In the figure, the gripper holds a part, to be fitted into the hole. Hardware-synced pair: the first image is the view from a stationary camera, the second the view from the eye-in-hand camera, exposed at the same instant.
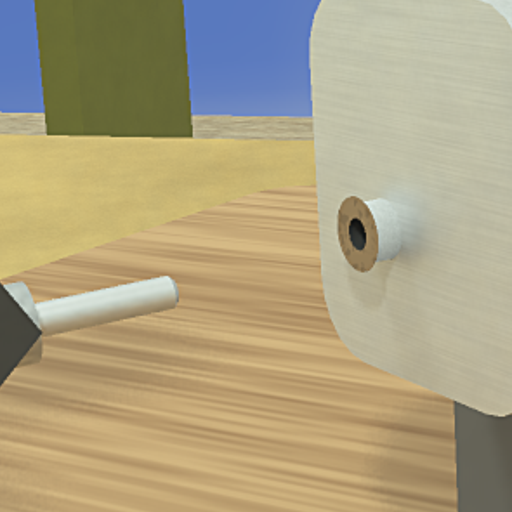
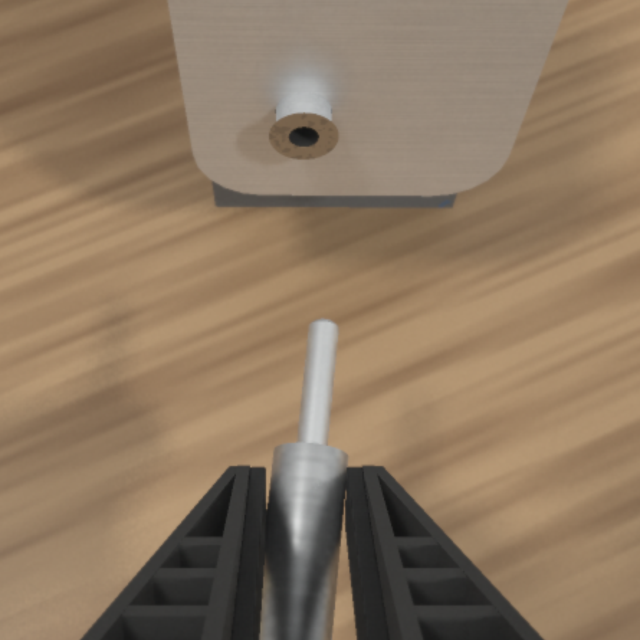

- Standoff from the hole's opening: 2.74 cm
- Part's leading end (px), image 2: (324, 323)
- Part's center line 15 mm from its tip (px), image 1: (53, 317)
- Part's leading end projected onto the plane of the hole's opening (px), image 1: (369, 252)
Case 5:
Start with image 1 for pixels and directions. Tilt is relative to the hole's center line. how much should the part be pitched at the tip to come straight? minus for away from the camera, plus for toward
-6°
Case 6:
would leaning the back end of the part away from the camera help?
no
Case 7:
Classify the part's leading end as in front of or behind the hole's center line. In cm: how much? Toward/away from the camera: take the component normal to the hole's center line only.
In front, 0.21 cm
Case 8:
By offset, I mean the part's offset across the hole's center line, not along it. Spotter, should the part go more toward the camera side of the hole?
No
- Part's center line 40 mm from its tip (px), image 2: (293, 626)
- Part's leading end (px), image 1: (174, 291)
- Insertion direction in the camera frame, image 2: [0.00, -0.97, 0.26]
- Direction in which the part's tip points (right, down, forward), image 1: [0.91, -0.20, 0.36]
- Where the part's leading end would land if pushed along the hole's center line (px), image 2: (322, 146)
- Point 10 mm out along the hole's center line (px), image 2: (304, 200)
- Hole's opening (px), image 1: (357, 234)
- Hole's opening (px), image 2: (303, 136)
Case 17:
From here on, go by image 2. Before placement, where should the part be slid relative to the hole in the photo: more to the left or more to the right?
It should be slid more to the left.
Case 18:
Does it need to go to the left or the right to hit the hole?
left
